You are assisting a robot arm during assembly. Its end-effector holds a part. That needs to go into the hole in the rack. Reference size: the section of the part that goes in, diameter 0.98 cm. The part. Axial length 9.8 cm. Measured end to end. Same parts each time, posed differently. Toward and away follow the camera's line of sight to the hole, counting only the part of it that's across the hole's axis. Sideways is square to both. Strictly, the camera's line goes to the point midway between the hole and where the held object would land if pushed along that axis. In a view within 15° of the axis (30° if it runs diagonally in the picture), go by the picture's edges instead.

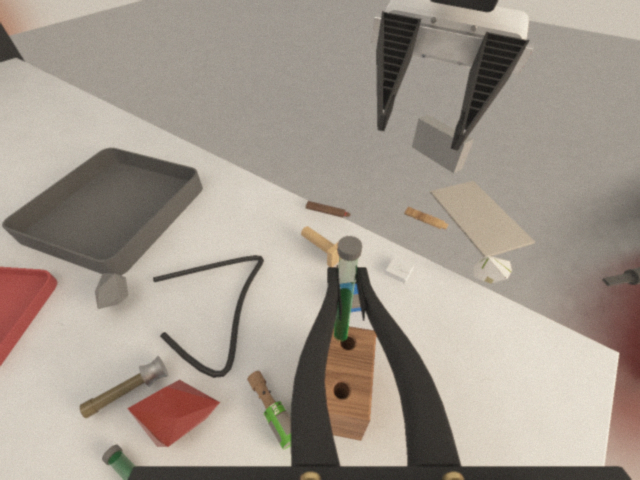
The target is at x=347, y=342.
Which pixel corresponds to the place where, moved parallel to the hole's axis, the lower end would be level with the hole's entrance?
x=339, y=342

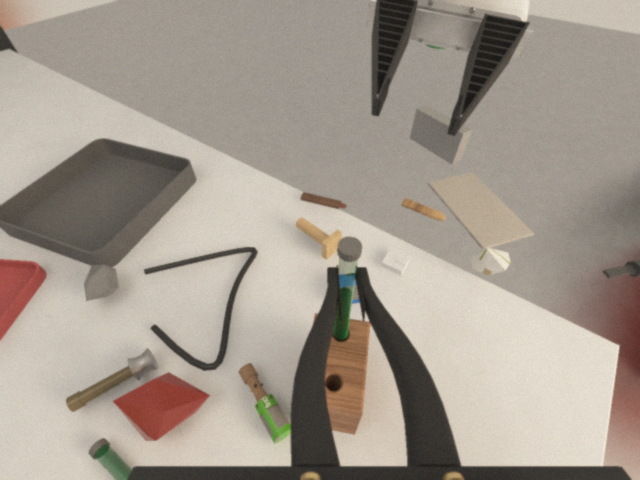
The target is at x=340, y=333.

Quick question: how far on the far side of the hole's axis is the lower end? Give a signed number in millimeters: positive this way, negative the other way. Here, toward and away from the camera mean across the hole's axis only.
0.0

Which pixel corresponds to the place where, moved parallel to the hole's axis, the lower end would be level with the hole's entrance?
x=340, y=333

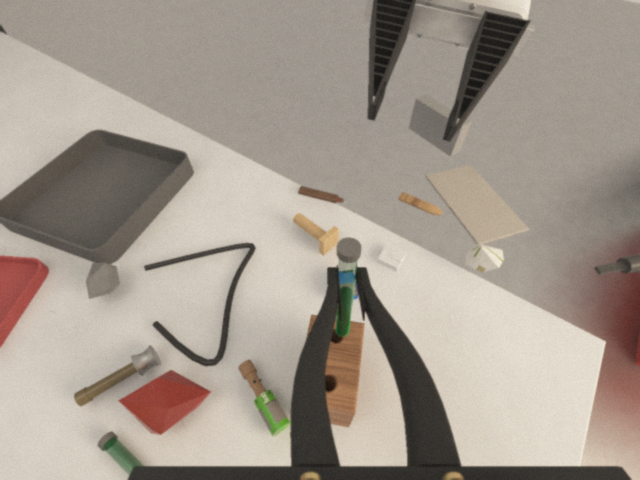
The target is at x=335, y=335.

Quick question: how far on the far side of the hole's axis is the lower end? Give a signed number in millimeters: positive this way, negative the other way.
-0.1

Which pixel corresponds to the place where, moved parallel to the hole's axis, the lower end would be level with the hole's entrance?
x=341, y=336

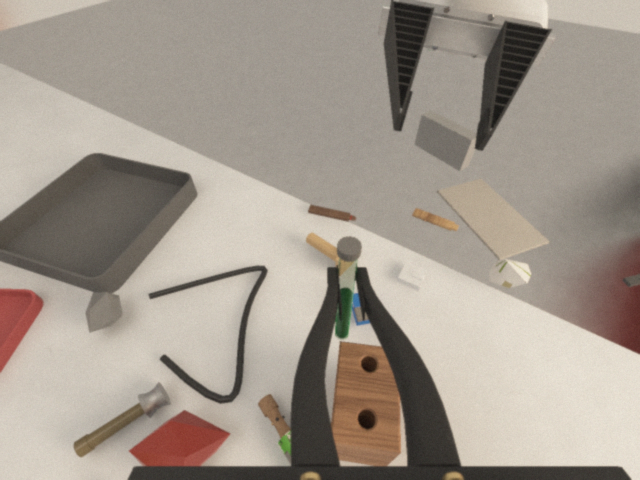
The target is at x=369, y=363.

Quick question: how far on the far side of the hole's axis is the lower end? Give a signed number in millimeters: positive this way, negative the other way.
+15.8

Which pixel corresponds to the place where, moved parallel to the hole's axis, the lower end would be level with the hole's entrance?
x=341, y=334

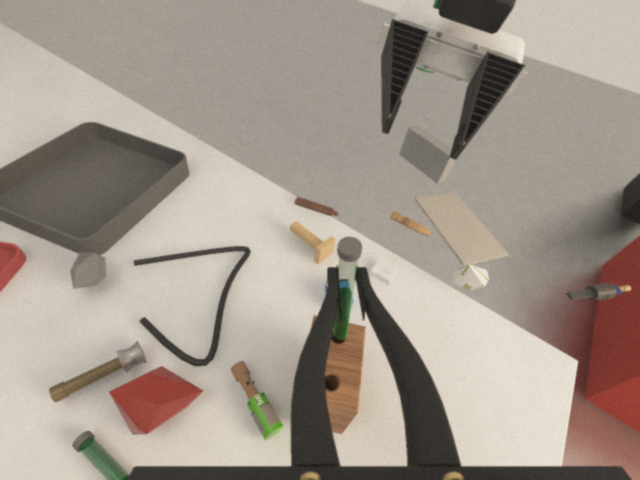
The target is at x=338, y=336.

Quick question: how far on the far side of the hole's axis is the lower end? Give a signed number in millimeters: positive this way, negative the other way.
-3.5

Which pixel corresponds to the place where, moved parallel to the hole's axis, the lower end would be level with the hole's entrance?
x=337, y=340

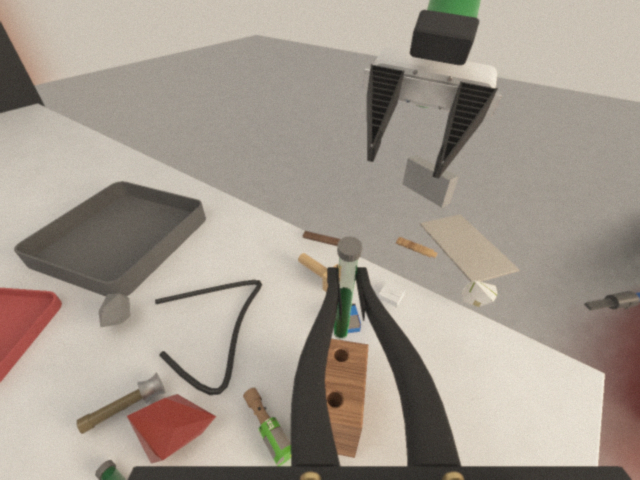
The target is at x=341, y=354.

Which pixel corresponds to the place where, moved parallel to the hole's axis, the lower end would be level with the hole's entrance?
x=338, y=354

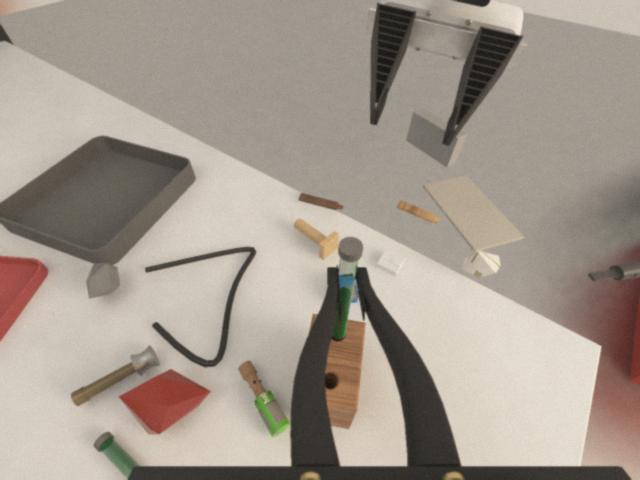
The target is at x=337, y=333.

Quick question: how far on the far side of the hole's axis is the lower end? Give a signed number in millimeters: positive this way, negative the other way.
-4.3

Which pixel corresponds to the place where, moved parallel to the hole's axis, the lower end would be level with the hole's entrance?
x=337, y=339

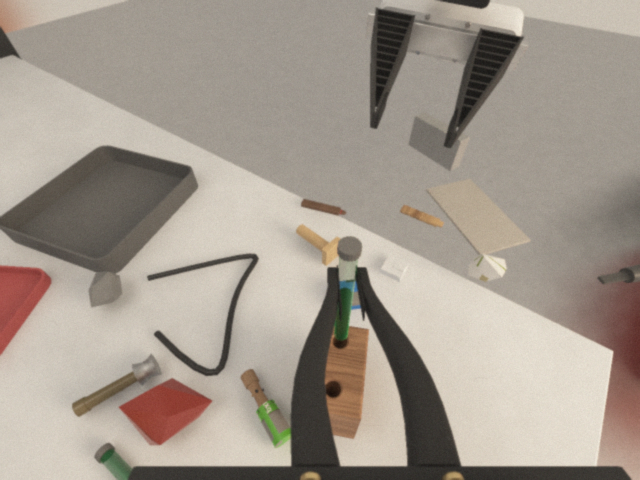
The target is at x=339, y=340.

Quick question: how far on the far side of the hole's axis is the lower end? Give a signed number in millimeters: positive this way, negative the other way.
+0.4

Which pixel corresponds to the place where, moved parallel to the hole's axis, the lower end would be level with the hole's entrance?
x=340, y=340
